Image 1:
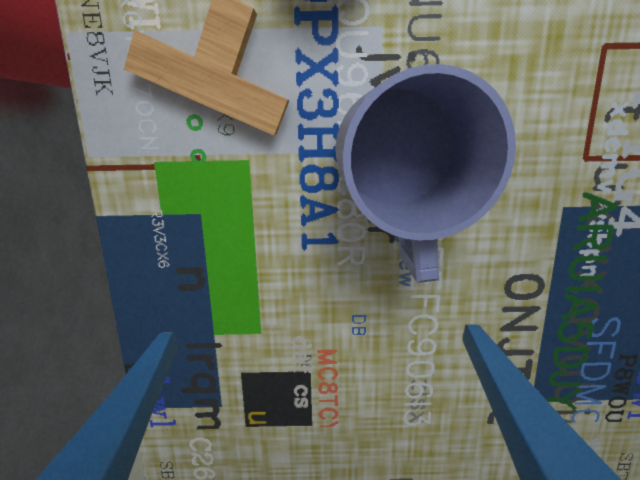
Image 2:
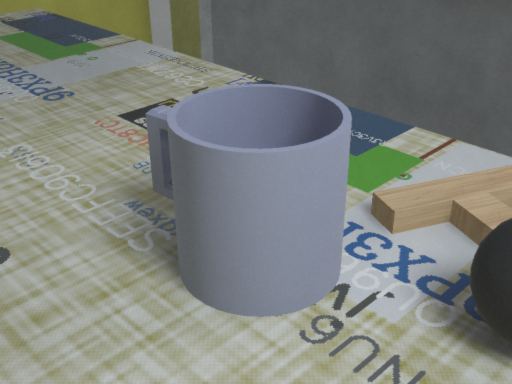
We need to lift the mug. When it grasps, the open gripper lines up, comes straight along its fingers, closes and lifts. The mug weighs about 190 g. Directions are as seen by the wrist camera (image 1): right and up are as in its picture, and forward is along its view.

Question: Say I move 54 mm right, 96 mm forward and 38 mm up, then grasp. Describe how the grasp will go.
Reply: It's held firmly, and lifts cleanly.

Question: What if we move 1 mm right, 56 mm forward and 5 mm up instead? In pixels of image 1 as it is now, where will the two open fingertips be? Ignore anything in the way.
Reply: [228, 292] and [417, 287]

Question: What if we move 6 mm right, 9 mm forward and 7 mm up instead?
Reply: [208, 308] and [474, 301]
